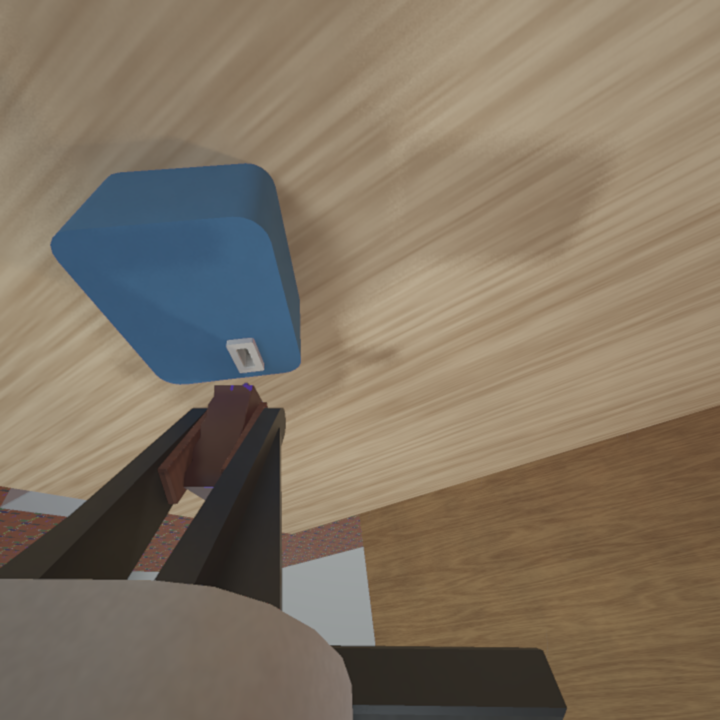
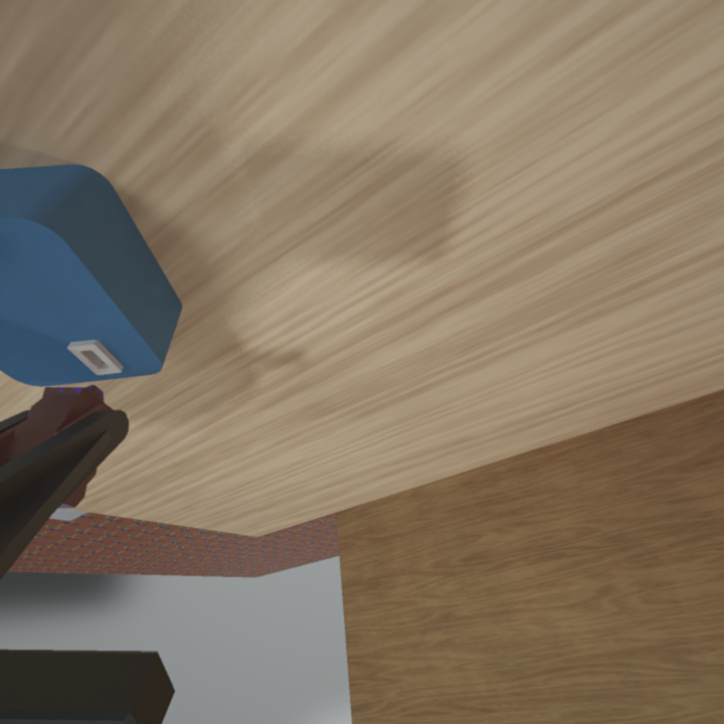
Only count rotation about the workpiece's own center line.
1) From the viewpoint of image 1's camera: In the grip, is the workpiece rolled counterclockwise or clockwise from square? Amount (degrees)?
Counterclockwise, 1.1°
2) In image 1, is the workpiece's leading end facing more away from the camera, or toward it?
Away
